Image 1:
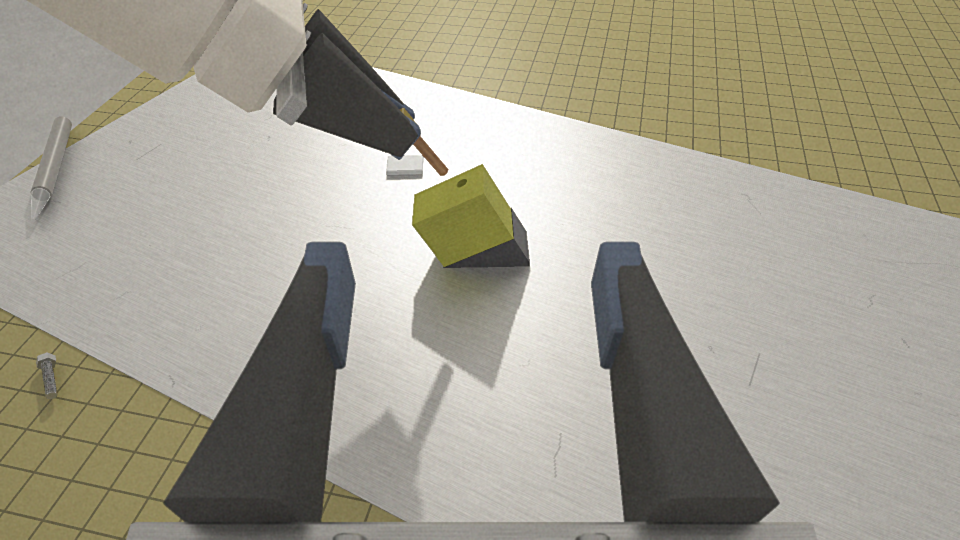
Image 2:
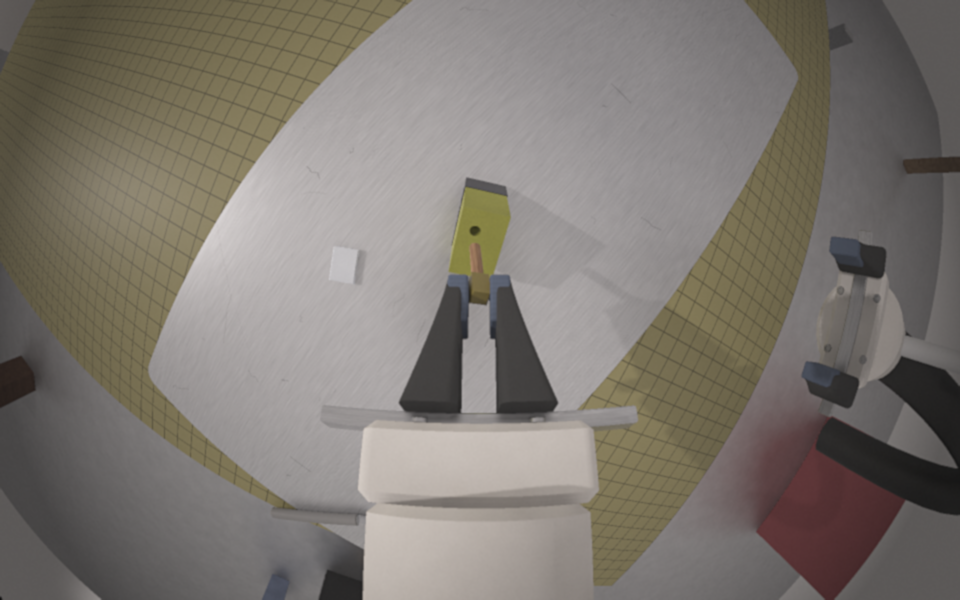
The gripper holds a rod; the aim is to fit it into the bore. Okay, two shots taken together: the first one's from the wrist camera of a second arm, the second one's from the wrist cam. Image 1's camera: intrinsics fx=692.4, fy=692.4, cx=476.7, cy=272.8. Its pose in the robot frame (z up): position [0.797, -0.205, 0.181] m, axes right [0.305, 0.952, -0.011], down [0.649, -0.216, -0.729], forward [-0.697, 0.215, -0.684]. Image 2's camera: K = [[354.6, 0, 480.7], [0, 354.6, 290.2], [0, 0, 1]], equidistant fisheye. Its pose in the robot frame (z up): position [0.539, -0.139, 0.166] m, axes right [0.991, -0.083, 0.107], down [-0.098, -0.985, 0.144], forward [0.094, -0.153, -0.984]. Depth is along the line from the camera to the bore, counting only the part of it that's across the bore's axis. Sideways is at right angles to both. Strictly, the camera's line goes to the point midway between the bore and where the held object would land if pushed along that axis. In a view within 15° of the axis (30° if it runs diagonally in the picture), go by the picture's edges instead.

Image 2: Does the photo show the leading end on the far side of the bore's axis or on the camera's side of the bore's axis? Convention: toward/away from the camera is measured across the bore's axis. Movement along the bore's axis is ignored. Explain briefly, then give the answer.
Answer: Image 2: leading end at [474, 246], bore at [475, 230]
Image 1: leading end at [444, 172], bore at [461, 183]
Let g be the gap along the axis, d the offset away from image 2's camera, and s the offset to the right in image 2
s ≈ 0.2 mm
In image 2 it looks 7.2 mm out along the axis: 0.43 g + 0.9 d = 7.2
In image 1 it looks 7.9 mm out along the axis: 0.86 g + 0.07 d - 0.51 s = 7.9
Solving: g = 9.0 mm, d = 3.7 mm
So: far side
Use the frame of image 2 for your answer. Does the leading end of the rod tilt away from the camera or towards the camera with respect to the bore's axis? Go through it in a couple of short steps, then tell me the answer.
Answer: If it were straight, the rod would be seen about 28° from end-on
It's seen about 33° from end-on
Its tail end leans 33 - 28 = 5° away from the camera, so its leading end points towards the camera
So: towards
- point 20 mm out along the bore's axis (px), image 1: [439, 149]
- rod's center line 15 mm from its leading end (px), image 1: [425, 149]
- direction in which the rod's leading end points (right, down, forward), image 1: [0.52, 0.55, 0.65]
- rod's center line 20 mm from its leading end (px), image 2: [477, 273]
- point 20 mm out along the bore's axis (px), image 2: [474, 251]
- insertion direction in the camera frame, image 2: [0.00, -0.57, 0.82]
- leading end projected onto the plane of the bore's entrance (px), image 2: [475, 238]
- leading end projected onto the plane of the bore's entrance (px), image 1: [454, 187]
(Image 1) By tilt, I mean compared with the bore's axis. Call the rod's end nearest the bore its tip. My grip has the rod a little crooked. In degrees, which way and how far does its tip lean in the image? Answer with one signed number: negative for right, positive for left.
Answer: -5°
